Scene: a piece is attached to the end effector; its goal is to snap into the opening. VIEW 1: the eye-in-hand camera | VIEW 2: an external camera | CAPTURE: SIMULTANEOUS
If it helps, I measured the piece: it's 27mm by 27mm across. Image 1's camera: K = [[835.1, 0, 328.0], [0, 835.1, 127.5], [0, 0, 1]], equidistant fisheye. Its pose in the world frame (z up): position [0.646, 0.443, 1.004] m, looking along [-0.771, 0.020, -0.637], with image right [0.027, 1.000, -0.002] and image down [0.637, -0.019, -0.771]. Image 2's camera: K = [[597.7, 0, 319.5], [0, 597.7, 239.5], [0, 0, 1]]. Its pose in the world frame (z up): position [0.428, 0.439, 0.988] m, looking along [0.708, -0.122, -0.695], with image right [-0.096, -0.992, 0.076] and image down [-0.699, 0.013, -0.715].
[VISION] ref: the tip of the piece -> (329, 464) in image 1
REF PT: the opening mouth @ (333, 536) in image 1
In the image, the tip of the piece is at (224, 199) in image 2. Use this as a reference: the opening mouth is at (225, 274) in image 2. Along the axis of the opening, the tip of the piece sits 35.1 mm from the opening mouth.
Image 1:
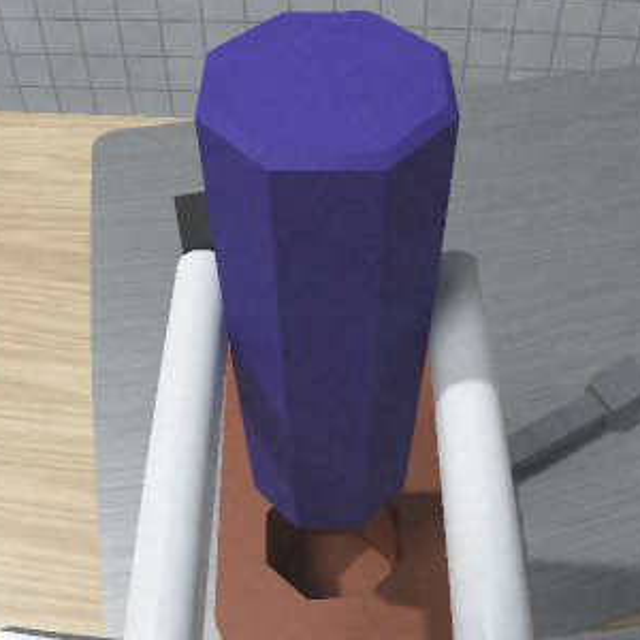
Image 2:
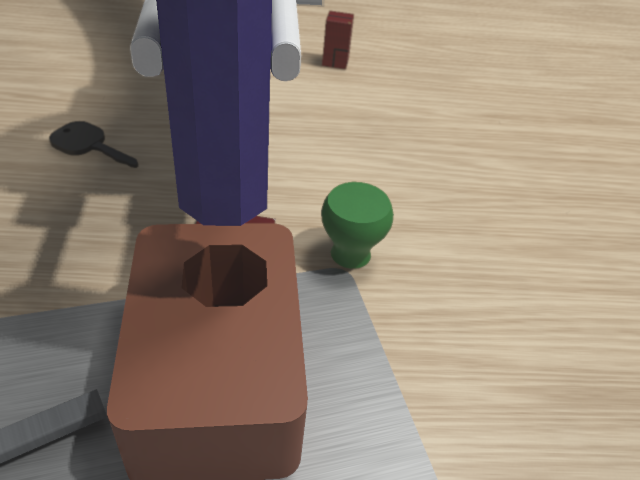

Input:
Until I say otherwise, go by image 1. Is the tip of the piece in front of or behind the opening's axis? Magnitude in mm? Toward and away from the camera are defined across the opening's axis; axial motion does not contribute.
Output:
0.2 mm behind
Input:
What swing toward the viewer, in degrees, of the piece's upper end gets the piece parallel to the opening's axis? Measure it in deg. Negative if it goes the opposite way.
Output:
-1.0
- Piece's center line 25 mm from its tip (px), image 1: (329, 396)
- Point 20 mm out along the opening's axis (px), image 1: (334, 499)
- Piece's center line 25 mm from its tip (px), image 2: (221, 132)
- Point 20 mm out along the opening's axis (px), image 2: (223, 233)
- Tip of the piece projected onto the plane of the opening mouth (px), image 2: (227, 274)
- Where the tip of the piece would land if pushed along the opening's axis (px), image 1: (329, 535)
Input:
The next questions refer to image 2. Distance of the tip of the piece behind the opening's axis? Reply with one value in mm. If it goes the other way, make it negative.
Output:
-0.3
